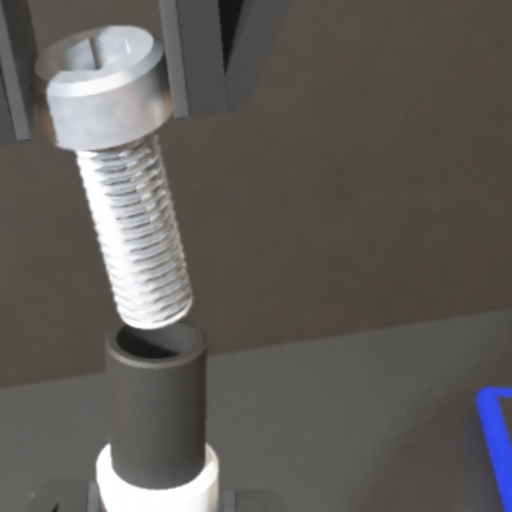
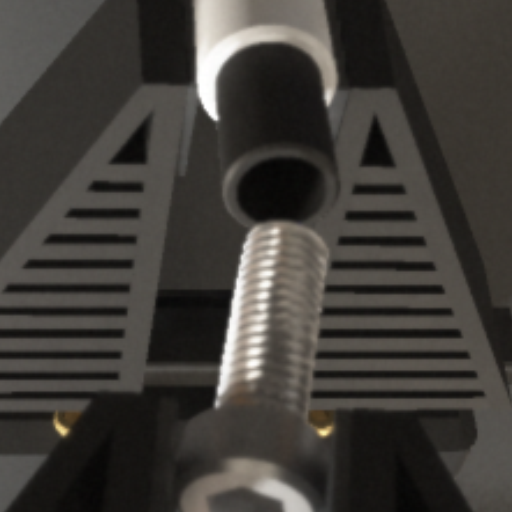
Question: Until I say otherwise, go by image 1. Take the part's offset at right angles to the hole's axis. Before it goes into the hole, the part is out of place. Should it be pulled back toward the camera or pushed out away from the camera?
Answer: Pushed out

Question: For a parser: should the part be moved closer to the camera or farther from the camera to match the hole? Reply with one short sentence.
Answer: It should be moved farther from the camera.

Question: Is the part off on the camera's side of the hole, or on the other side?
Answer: the camera's side

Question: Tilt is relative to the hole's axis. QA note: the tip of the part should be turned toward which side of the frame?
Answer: Left

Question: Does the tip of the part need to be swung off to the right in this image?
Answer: No.

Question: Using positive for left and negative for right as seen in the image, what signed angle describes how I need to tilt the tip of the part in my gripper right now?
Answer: 10°

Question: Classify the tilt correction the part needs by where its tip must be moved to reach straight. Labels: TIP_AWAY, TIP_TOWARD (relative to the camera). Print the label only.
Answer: TIP_TOWARD

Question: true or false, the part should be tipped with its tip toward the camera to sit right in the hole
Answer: true
